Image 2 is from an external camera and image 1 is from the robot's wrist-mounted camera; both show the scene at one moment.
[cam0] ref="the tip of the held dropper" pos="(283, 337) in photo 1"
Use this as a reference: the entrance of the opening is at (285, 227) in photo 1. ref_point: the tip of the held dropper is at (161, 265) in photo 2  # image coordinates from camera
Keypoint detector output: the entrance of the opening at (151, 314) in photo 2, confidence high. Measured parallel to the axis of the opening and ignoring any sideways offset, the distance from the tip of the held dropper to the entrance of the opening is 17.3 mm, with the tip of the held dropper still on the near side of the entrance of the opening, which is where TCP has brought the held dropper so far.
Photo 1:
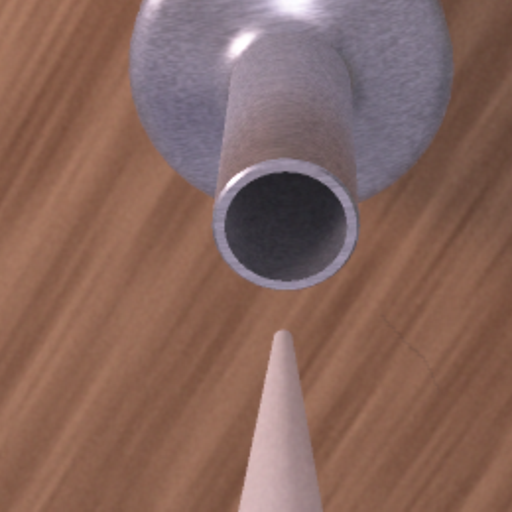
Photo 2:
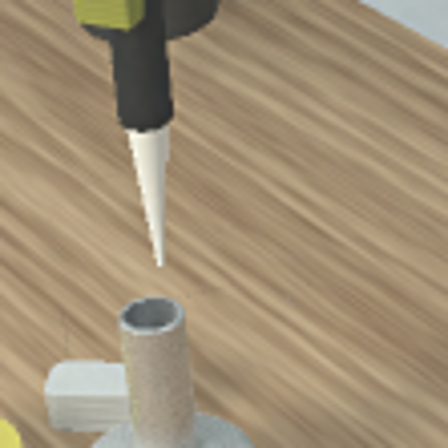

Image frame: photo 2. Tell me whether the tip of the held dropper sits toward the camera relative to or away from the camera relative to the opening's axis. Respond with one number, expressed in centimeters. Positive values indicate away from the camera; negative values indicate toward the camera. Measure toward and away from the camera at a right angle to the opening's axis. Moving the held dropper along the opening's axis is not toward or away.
-0.28
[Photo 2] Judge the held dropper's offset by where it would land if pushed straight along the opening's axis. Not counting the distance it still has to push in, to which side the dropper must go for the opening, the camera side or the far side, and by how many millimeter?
To the far side, 2.8 mm.
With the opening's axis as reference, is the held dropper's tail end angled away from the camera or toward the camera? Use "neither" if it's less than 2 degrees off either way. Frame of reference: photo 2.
neither
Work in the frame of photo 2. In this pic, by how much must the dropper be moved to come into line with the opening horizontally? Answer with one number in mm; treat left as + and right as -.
+4.5 mm
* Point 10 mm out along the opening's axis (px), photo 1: (284, 266)
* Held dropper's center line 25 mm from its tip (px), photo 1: (281, 472)
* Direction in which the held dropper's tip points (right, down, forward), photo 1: [-0.01, -0.34, 0.94]
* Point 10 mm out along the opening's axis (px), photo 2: (147, 284)
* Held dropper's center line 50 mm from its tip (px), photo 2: (144, 102)
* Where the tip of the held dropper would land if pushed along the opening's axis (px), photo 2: (167, 317)
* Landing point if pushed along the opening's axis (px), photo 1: (285, 264)
